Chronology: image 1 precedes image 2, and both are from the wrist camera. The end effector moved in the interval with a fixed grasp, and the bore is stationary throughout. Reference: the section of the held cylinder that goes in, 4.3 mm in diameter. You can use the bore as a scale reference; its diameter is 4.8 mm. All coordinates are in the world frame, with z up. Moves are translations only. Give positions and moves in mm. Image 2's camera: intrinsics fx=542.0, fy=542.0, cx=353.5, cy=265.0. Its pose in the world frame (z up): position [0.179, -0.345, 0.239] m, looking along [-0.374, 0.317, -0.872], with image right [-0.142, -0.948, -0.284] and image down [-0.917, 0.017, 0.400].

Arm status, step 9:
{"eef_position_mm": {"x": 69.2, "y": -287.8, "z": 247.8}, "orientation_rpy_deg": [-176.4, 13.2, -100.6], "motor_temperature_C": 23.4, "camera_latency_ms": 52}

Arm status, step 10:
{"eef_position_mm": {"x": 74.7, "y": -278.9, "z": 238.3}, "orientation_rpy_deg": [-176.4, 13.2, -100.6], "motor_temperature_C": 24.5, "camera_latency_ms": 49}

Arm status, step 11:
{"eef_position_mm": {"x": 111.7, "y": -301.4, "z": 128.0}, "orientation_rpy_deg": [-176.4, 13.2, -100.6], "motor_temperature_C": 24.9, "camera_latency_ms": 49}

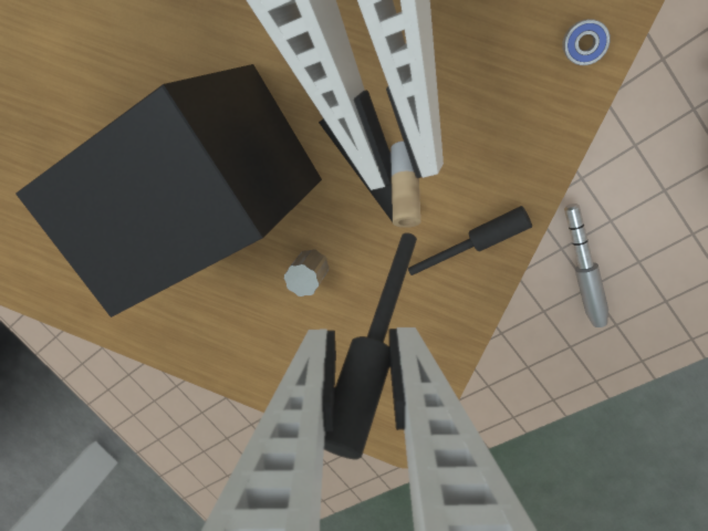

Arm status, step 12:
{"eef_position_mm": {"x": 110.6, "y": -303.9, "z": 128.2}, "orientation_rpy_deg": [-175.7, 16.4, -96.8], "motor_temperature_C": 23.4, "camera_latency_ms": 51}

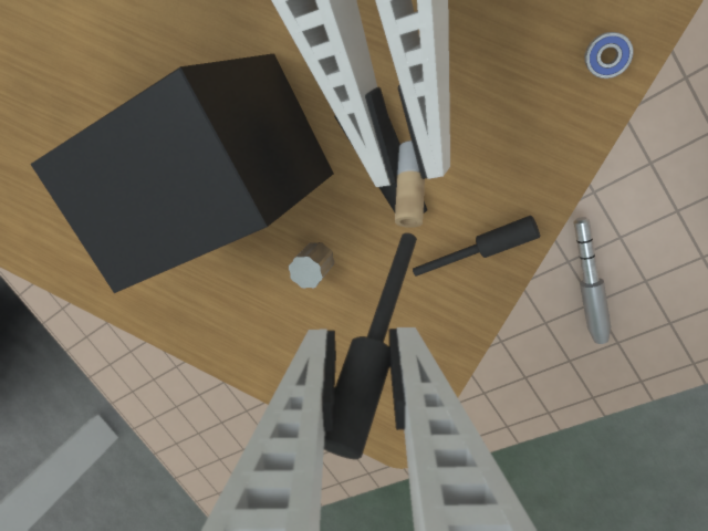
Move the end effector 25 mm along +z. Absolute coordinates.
{"x": 110.6, "y": -303.9, "z": 153.2}
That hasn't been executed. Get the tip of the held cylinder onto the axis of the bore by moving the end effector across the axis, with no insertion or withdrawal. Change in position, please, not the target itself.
{"x": -1.9, "y": 1.1, "z": -2.2}
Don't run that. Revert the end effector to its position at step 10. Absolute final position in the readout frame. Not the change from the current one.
{"x": 74.7, "y": -278.9, "z": 238.3}
